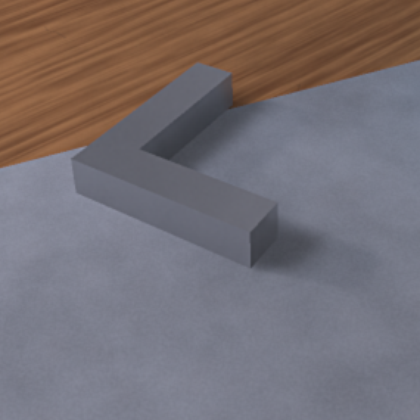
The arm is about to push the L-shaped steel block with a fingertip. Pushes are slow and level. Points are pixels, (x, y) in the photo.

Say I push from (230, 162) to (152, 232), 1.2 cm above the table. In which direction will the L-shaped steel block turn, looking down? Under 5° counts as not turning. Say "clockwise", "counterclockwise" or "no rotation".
clockwise
